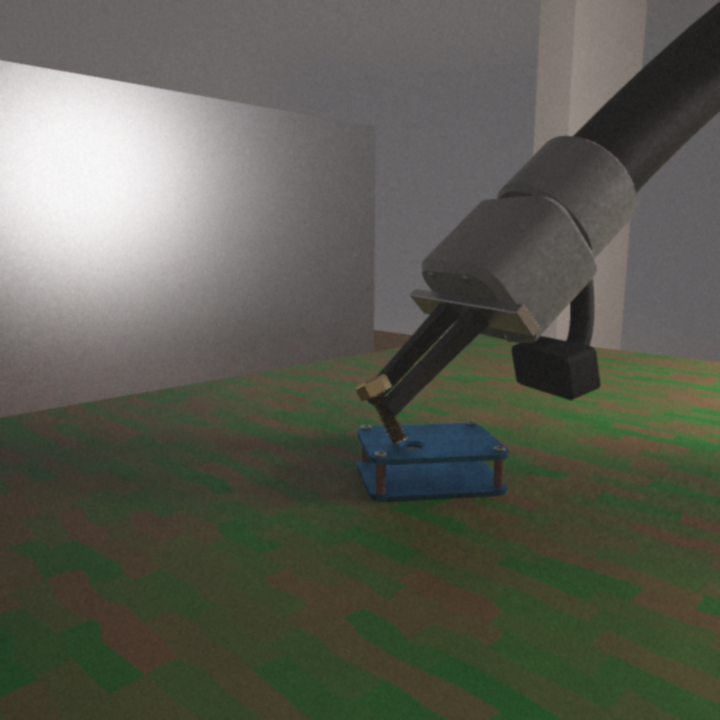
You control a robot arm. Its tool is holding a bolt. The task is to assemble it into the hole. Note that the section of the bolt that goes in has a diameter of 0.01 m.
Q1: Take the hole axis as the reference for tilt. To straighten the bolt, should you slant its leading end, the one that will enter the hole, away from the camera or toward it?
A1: away
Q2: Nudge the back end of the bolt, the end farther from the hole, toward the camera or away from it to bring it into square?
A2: Toward the camera
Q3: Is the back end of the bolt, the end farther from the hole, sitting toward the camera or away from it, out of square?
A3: Away from it
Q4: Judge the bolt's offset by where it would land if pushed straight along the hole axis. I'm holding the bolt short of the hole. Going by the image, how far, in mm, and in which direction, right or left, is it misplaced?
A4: 6.4 mm, left
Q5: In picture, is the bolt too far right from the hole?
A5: No
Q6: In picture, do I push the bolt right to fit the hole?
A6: Yes
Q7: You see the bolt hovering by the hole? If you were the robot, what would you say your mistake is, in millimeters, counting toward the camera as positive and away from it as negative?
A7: +2.7 mm
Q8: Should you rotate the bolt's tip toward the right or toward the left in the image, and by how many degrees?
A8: Toward the left, 27°
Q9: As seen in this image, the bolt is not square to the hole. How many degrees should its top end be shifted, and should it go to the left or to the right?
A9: 27 degrees, to the right
